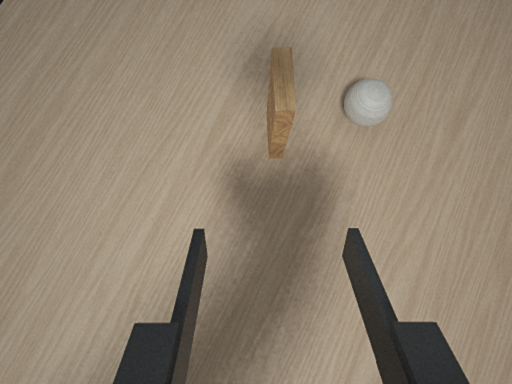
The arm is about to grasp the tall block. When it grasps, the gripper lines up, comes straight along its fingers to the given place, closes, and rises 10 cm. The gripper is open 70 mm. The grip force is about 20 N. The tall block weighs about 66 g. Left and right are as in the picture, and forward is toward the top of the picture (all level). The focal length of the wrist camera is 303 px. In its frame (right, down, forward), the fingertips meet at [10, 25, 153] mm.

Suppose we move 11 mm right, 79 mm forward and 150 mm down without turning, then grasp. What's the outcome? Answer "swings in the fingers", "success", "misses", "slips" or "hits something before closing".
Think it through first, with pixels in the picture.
Open fingertips: [241, 169] and [309, 169]
Their height above the table: 36 mm
Way in: clear.
Between the pads: nothing. They close 23 mm short of it.
Answer: misses

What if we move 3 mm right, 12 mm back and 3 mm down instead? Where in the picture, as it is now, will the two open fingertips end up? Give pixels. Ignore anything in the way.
[212, 266] and [350, 265]

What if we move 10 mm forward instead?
[206, 222] and [343, 222]

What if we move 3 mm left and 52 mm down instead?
[213, 244] and [317, 244]
